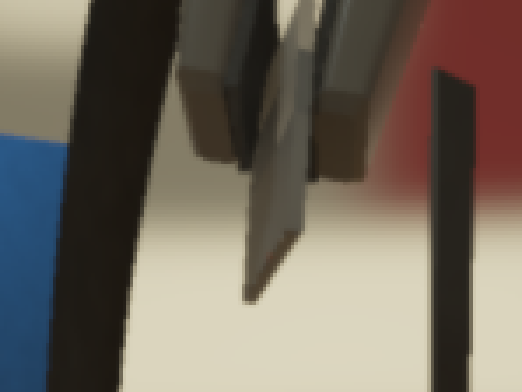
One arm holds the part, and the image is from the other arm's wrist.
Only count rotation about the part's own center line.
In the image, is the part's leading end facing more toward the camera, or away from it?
toward

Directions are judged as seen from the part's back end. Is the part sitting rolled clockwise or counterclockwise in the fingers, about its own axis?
counterclockwise

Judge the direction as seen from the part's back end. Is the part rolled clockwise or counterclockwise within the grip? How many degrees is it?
19.5 deg counterclockwise

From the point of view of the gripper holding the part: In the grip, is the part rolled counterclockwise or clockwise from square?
counterclockwise
